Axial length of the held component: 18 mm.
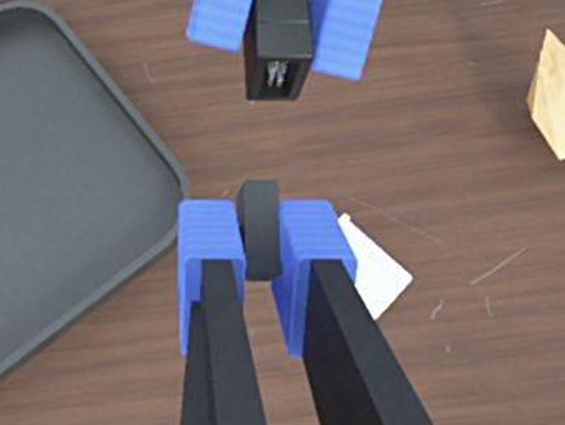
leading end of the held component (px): [256, 188]
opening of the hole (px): [278, 80]
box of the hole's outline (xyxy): [257, 62, 301, 96]
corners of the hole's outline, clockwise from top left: [267, 62], [301, 62], [288, 96], [257, 96]
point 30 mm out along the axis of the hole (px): [289, 213]
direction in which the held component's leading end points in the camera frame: [0.04, -0.95, 0.31]
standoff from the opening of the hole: 24.8 mm
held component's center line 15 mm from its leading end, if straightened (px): [260, 262]
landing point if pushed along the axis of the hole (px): [249, 79]

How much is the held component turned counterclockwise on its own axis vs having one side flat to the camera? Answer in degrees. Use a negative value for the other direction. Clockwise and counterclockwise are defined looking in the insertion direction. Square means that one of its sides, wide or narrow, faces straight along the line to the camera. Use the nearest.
-8

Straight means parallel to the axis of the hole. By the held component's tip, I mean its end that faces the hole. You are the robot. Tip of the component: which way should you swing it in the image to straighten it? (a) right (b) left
b

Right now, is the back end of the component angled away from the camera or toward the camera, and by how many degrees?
Away from the camera, 7 degrees

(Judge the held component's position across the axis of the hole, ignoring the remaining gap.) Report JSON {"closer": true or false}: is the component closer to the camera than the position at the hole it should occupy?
{"closer": true}

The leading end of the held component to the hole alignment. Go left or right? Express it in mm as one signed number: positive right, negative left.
+6.1

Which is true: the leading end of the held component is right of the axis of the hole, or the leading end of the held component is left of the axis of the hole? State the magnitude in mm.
left, 6.1 mm
